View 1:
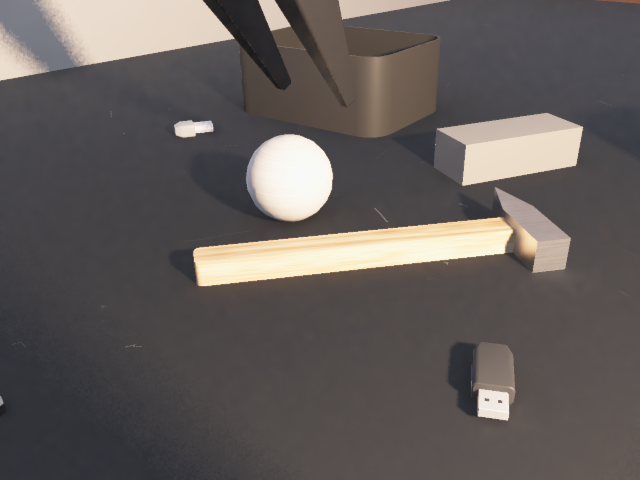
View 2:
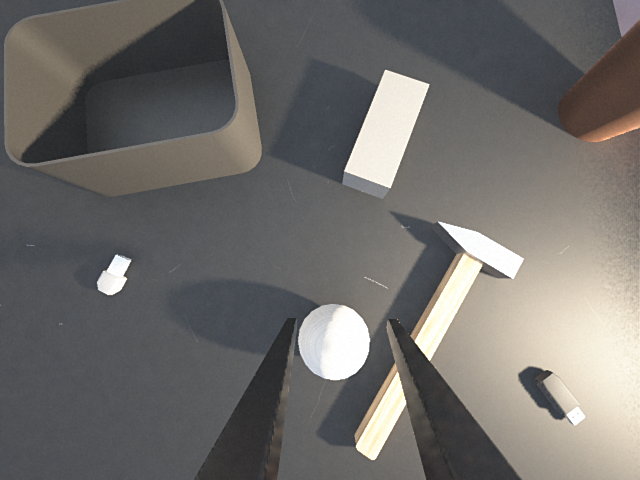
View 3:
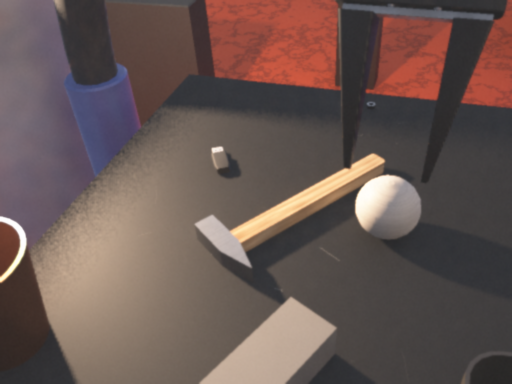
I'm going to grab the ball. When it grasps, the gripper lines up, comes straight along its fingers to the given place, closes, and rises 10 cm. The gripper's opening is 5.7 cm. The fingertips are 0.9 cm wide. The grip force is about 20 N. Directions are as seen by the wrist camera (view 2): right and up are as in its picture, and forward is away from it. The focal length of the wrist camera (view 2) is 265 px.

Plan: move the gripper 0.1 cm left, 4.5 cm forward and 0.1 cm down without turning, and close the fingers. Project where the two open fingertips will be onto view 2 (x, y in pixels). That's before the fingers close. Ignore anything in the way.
(300, 306) and (372, 306)

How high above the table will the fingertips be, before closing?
3.7 cm

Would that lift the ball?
No
